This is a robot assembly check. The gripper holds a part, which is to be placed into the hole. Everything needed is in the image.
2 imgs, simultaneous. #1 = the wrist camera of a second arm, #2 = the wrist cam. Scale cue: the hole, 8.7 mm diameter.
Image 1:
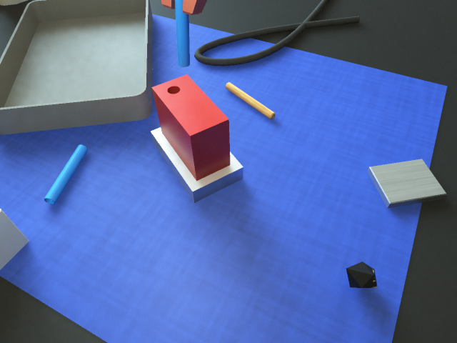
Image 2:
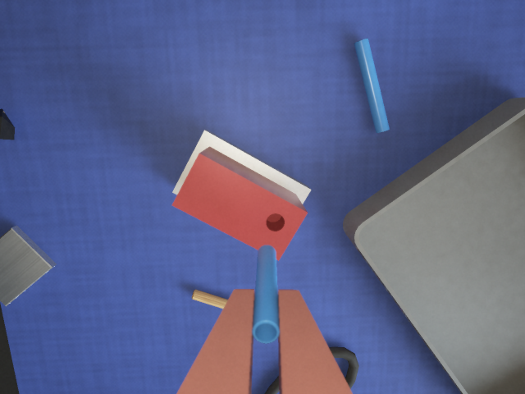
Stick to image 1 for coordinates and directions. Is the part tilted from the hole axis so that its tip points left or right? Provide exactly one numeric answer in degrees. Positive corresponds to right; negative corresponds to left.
-5
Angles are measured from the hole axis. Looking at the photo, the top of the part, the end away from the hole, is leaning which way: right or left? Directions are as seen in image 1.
right
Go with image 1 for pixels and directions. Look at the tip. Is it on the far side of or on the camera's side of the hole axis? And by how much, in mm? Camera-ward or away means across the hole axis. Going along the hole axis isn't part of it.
far side, 4 mm
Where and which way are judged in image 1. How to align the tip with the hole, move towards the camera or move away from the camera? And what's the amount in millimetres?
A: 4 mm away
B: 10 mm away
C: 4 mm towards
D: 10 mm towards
C
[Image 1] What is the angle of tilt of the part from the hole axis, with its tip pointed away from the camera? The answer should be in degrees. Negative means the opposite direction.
-1
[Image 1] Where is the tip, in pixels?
(183, 63)
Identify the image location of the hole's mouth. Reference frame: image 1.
(173, 89)
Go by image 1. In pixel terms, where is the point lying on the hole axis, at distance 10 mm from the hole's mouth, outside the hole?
(171, 77)
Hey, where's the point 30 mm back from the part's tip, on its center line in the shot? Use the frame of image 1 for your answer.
(182, 18)
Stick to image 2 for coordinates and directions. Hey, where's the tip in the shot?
(266, 253)
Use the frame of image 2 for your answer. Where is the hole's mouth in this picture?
(275, 222)
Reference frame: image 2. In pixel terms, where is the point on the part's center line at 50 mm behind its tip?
(265, 327)
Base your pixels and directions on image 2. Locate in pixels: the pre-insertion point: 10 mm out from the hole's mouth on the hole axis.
(277, 228)
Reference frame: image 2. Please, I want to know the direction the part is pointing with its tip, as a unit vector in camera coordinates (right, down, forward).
[0.02, -0.29, 0.96]
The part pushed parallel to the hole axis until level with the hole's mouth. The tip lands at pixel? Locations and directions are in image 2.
(265, 240)
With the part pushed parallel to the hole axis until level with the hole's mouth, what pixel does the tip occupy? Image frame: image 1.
(186, 84)
